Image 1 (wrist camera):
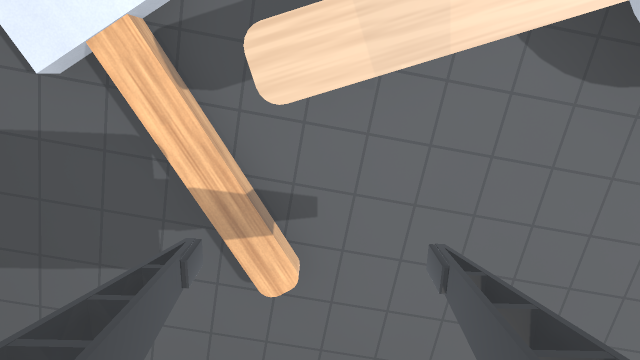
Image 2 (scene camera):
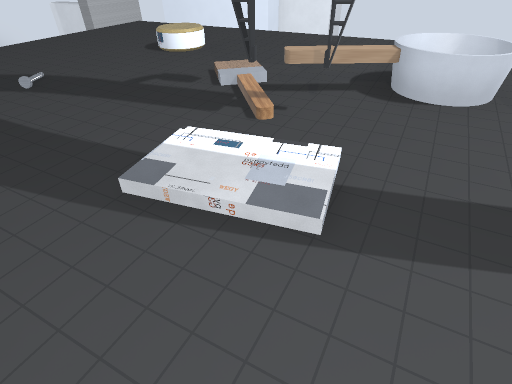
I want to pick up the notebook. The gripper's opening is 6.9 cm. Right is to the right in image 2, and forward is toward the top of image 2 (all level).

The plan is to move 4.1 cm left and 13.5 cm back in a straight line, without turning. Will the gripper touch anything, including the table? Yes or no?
No
